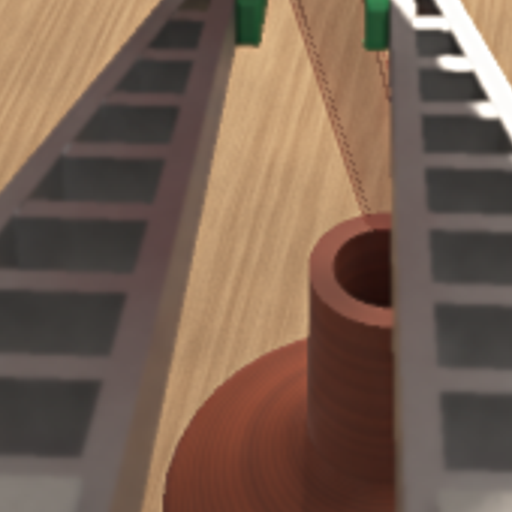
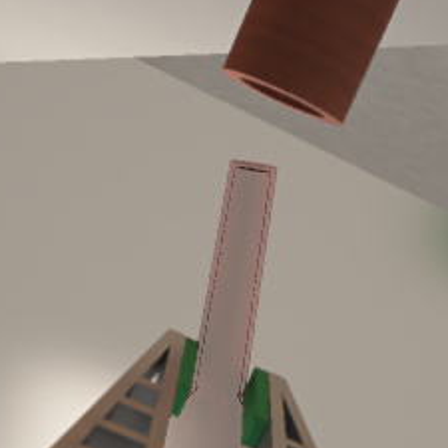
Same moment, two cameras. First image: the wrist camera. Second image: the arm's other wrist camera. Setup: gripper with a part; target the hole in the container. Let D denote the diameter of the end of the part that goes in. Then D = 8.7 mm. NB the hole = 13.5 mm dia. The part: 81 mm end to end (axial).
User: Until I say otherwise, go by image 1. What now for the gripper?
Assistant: Tilt the part's tail end 16° right and 5° to the near side, pivoting on its tip. Move the part 2.1 mm to the far side. Then guide it straight in.
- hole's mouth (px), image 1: [390, 267]
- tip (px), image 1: [393, 211]
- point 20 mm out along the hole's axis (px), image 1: [396, 130]
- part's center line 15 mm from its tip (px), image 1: [360, 99]
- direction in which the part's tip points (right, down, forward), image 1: [0.25, 0.87, 0.43]
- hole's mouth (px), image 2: [282, 98]
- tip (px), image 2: [253, 164]
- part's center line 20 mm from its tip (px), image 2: [232, 297]
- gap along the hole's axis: 10.3 mm
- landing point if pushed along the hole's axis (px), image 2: [283, 97]
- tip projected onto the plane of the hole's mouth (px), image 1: [390, 279]
